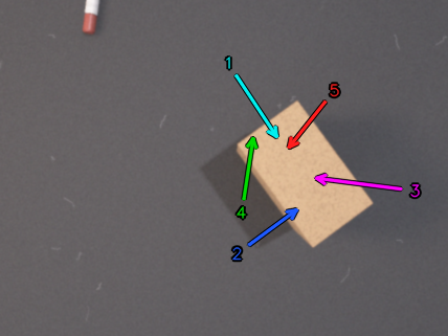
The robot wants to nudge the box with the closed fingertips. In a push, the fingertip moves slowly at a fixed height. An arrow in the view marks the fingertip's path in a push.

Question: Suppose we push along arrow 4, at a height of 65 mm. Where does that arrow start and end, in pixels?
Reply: From (243, 198) to (253, 138)

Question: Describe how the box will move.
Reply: It slides, and turns clockwise by about 20° (seen from above).
